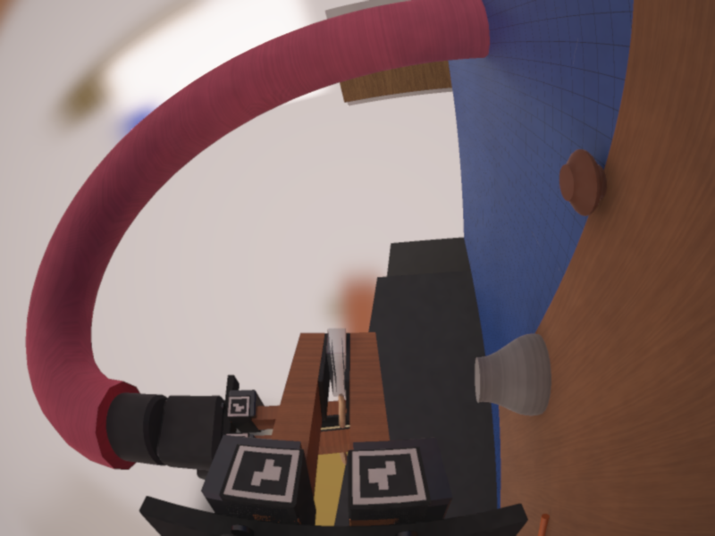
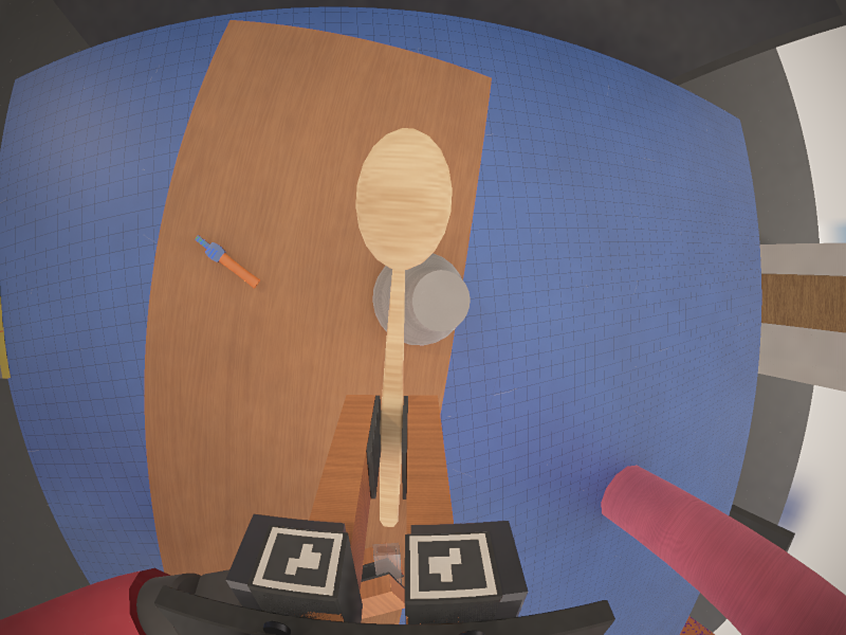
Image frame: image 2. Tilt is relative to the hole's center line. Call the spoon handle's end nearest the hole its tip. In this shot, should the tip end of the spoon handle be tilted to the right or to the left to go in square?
It should be tilted to the right.
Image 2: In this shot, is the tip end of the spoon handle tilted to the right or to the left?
It's tilted to the left.
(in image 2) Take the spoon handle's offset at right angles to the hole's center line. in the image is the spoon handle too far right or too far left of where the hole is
too far right
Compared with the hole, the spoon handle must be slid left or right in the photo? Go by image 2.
Left
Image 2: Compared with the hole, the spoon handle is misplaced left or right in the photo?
Right
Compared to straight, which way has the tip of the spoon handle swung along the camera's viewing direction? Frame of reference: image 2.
Away from the camera
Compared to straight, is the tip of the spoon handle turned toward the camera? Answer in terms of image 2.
No
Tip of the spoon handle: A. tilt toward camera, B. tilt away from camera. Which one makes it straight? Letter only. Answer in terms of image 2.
A
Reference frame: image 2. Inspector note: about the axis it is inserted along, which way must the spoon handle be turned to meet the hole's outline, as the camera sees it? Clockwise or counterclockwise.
counterclockwise
